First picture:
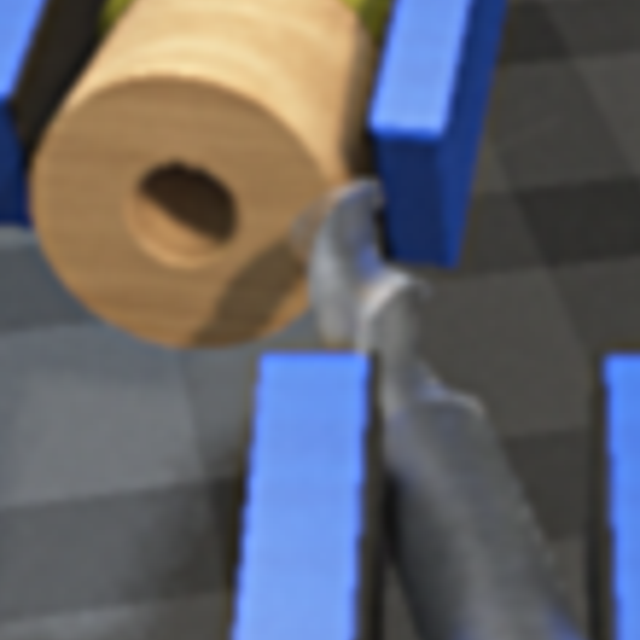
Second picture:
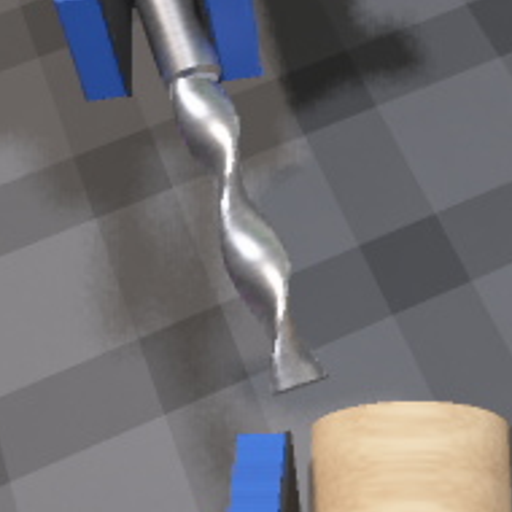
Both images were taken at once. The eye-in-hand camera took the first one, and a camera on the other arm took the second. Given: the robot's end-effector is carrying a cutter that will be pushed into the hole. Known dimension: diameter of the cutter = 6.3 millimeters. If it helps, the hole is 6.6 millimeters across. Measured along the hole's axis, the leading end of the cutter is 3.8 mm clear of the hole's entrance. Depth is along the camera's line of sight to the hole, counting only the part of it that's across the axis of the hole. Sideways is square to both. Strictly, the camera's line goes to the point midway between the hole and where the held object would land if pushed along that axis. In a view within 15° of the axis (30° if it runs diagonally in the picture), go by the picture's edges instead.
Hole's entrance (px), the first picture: (182, 214)
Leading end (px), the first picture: (334, 214)
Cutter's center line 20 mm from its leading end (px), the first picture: (385, 344)
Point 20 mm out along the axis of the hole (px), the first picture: (82, 406)
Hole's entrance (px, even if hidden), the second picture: (408, 431)
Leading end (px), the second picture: (300, 385)
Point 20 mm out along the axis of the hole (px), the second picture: (404, 245)
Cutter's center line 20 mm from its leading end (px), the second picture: (235, 199)
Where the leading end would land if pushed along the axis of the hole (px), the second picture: (299, 424)
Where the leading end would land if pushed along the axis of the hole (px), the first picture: (348, 181)
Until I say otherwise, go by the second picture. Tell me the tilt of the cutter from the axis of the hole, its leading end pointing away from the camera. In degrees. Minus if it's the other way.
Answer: 11
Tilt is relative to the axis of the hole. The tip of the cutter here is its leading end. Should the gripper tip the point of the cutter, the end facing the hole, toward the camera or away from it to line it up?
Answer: Toward the camera
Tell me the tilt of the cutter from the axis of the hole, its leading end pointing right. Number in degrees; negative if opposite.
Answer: 20
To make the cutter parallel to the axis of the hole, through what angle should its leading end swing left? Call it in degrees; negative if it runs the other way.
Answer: 20
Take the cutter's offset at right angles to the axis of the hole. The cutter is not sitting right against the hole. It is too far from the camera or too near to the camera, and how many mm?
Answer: Too near to the camera, by 2.8 mm.
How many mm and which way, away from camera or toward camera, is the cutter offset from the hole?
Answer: 2.8 mm toward the camera.
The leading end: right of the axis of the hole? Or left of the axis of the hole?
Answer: Left
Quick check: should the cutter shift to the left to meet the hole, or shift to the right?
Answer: It should shift to the right.
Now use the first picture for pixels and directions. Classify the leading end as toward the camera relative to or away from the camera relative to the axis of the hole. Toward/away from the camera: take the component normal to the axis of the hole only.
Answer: Toward
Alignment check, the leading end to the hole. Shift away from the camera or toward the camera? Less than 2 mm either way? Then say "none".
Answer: Away
